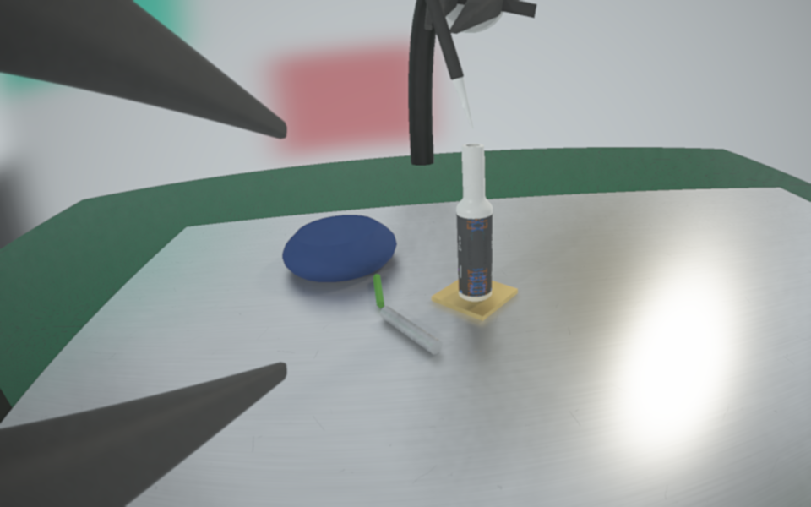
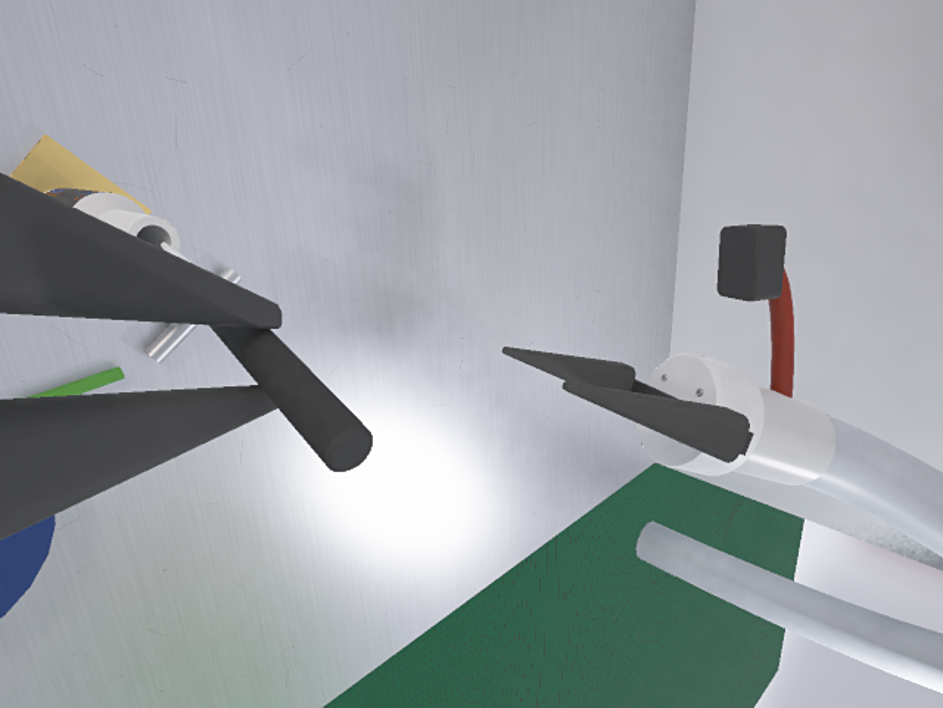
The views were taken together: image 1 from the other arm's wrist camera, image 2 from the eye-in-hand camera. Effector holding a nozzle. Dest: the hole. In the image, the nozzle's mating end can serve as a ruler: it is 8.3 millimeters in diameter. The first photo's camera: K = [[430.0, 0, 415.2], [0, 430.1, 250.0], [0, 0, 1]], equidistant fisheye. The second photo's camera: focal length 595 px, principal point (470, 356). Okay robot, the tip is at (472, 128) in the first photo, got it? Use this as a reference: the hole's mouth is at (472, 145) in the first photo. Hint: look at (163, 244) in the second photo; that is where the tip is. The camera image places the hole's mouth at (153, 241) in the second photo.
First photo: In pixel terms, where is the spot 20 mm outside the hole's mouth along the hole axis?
(471, 118)
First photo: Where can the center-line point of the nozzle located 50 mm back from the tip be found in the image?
(452, 63)
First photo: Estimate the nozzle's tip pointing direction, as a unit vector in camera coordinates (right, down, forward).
[0.29, 0.90, 0.33]
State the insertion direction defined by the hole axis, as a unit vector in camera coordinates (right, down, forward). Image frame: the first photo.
[0.07, 0.91, 0.41]
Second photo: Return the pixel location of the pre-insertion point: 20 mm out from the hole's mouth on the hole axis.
(175, 247)
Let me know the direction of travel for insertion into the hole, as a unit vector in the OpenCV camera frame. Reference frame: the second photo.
[-0.69, -0.22, 0.69]
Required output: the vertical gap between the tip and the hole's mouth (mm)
12 mm
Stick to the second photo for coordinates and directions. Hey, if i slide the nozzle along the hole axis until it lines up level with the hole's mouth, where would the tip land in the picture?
(151, 241)
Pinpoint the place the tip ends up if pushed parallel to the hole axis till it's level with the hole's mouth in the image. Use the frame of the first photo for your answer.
(473, 145)
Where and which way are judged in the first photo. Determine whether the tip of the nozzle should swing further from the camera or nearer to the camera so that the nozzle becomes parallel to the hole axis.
further
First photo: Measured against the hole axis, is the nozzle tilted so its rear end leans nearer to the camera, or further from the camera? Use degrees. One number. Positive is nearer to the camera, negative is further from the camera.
-2
